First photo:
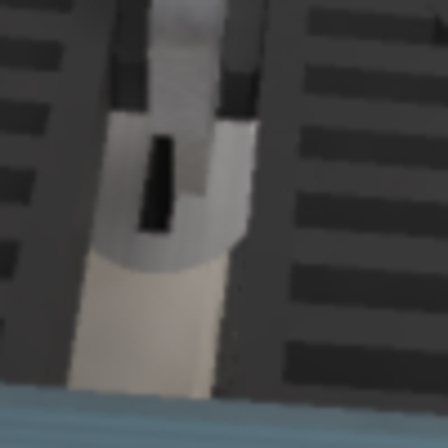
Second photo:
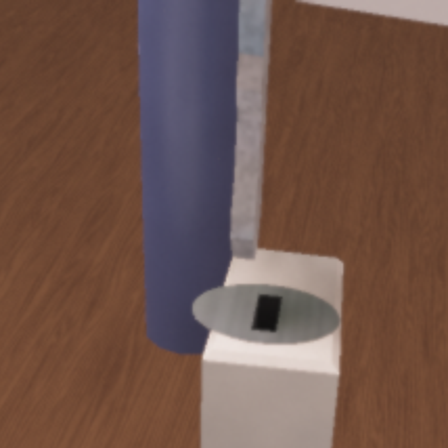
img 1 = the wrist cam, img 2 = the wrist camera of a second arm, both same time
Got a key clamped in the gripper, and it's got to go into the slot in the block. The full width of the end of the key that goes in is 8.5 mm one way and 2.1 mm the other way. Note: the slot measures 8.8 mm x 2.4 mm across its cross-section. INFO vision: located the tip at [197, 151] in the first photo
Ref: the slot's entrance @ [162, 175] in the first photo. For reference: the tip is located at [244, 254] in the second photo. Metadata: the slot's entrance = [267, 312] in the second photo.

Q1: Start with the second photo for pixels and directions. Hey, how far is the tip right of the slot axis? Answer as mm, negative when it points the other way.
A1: -2.4
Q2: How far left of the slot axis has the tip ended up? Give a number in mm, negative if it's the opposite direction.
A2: 2.4
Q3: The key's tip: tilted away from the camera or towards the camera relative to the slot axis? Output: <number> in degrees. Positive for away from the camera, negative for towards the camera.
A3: 0
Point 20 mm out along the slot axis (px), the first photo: [161, 67]
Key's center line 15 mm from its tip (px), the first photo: [200, 68]
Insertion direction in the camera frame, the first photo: [-0.13, 0.45, 0.88]
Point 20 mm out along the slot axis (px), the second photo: [279, 101]
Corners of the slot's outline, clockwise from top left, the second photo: [258, 294], [282, 296], [276, 333], [250, 330]
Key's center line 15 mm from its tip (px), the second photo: [252, 88]
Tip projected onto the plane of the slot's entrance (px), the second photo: [242, 310]
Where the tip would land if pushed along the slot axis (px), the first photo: [196, 179]
